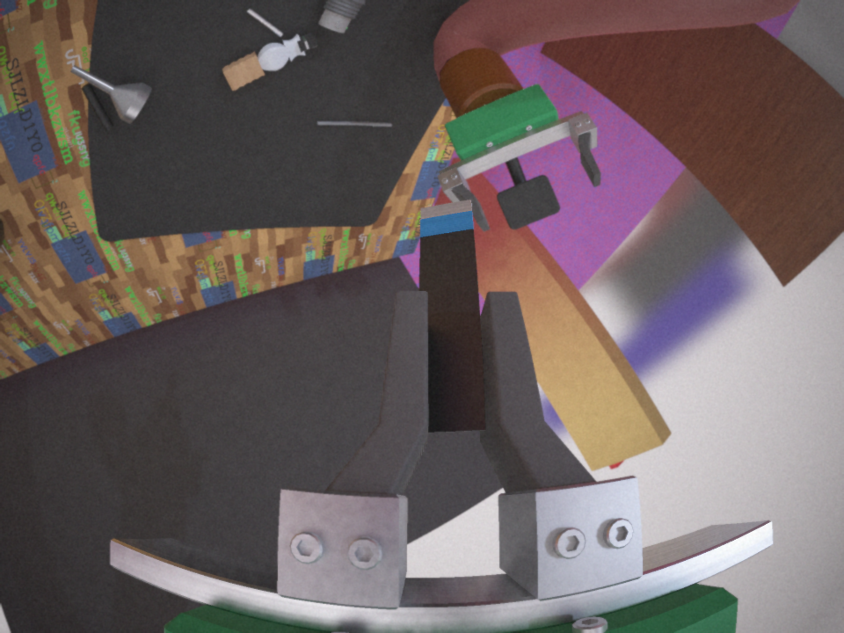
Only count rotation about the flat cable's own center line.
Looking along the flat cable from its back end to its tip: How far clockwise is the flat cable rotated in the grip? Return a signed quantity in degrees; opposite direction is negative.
-16
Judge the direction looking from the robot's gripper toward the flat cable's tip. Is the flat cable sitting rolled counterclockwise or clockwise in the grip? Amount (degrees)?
Counterclockwise, 16°
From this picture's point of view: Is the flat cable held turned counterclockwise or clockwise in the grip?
Counterclockwise
